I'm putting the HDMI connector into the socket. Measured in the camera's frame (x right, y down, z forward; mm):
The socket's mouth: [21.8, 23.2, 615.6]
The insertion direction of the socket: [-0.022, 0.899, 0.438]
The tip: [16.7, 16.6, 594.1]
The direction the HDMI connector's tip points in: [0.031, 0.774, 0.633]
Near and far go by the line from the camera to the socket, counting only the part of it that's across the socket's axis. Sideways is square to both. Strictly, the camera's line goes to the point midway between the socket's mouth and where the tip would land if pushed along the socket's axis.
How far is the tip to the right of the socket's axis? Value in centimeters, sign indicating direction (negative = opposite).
-0.5

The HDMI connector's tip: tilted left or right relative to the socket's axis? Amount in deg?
right, 2.4 deg

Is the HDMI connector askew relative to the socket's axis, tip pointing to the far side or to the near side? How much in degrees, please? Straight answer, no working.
far side, 13.4 deg

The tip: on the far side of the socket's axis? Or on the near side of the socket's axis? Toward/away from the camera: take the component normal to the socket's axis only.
near side
